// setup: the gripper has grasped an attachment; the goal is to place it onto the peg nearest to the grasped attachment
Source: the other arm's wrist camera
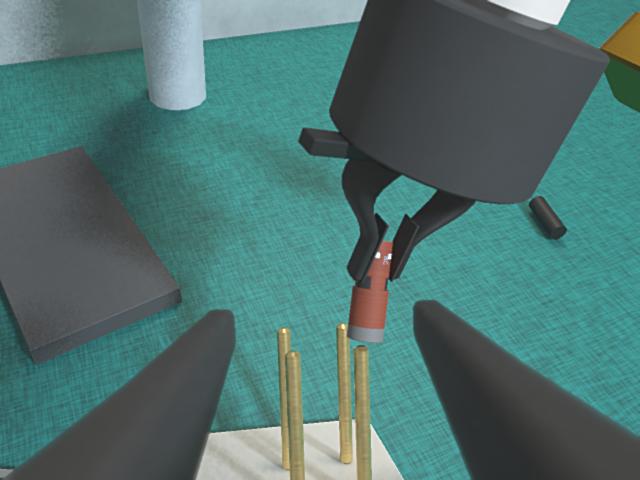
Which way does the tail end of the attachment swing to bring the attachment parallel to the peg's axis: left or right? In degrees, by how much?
left, 8°
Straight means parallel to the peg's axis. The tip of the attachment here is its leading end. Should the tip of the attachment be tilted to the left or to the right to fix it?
The tip should be tilted to the right.
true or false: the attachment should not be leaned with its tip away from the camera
false
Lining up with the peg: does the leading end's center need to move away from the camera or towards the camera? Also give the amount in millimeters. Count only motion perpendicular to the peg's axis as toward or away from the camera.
towards, 2.2 mm
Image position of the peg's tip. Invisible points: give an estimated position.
(360, 345)
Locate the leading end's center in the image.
(364, 339)
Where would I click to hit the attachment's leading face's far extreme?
(364, 336)
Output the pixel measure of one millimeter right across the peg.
2.4
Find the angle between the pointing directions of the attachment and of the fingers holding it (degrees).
32°
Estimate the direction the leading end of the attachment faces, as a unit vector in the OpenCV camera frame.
[-0.12, 0.99, 0.01]
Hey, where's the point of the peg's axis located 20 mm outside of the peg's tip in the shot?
(359, 298)
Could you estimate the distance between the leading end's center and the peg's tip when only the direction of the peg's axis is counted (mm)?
2.3 mm
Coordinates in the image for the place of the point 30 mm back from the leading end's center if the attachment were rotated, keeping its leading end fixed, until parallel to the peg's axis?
(362, 268)
